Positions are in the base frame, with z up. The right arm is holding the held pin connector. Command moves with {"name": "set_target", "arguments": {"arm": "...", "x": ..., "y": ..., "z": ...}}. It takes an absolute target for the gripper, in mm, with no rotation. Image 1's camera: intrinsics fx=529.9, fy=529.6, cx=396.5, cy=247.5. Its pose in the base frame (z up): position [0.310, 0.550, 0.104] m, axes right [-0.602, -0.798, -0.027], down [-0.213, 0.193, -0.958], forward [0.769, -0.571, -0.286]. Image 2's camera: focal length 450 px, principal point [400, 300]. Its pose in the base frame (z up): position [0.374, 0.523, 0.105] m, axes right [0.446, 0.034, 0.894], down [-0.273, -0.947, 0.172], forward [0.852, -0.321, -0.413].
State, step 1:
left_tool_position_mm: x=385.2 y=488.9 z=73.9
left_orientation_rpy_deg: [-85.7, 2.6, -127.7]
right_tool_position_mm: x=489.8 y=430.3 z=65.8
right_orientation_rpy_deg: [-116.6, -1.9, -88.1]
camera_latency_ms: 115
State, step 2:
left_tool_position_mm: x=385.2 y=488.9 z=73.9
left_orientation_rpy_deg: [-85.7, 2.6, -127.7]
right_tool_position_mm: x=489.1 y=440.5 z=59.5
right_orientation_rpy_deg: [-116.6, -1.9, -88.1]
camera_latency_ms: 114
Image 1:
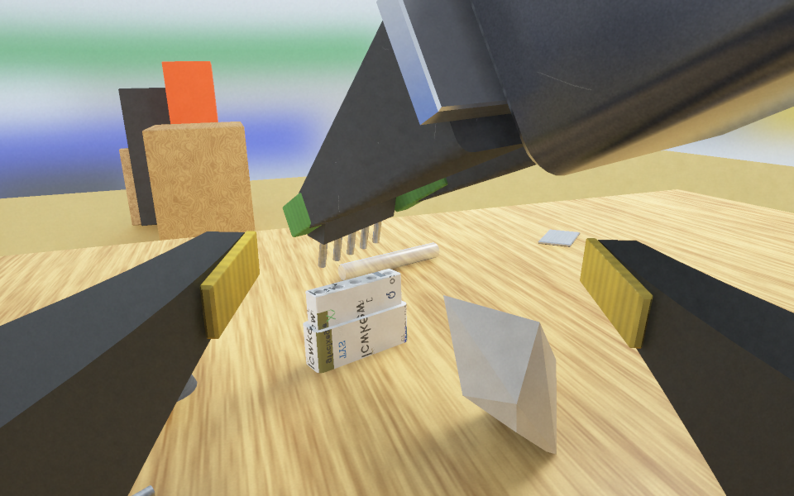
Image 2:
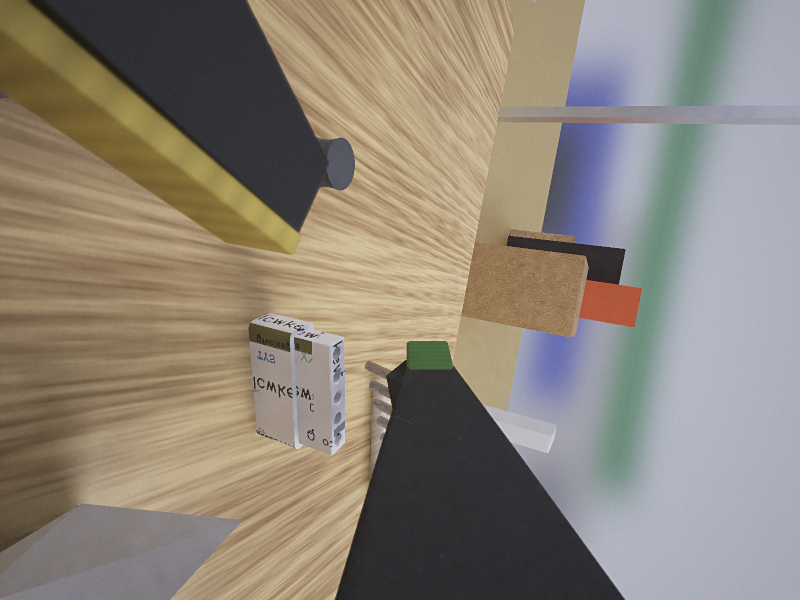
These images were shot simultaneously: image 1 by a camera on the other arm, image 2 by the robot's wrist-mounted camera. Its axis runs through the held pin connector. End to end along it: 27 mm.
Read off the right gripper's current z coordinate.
59.5

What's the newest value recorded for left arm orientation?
[-85.7, 2.6, -127.7]

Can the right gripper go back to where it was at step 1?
{"name": "set_target", "arguments": {"arm": "right", "x": 489.8, "y": 430.3, "z": 65.8}}

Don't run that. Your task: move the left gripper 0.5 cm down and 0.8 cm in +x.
{"name": "set_target", "arguments": {"arm": "left", "x": 393.2, "y": 488.9, "z": 68.9}}

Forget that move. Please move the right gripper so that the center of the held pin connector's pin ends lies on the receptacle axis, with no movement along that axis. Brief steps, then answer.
Now at x=489.1 y=440.5 z=59.5
Move by x=-9.4 y=4.1 z=0.0
x: 489.1 - 9.4 = 479.7
y: 440.5 + 4.1 = 444.6
z: 59.5 + 0.0 = 59.5
Final answer: {"name": "set_target", "arguments": {"arm": "right", "x": 479.7, "y": 444.6, "z": 59.5}}
